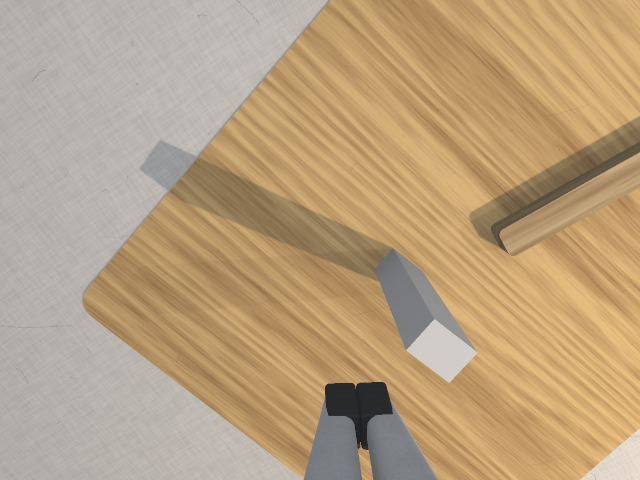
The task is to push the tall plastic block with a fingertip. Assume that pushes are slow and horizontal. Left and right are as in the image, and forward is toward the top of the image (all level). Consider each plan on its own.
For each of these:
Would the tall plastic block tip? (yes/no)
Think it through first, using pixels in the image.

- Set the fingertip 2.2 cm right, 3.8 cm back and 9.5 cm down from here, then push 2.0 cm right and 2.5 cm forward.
Center of mass: (415, 302)
Path: (385, 362) to (430, 312)
The push is 9.3 cm up, and the edge of the base is 1.0 cm past the center of mass.
Tipping takes table friction over about 0.1, and most tables have more.
Answer: yes

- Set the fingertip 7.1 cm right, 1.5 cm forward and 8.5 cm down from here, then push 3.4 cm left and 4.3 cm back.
Center of mass: (415, 302)
Path: (505, 260) to (422, 352)
The push is 10.3 cm up, and the edge of the base is 0.9 cm past the center of mass.
Tipping takes table friction over about 0.1, and most tables have more.
Answer: yes
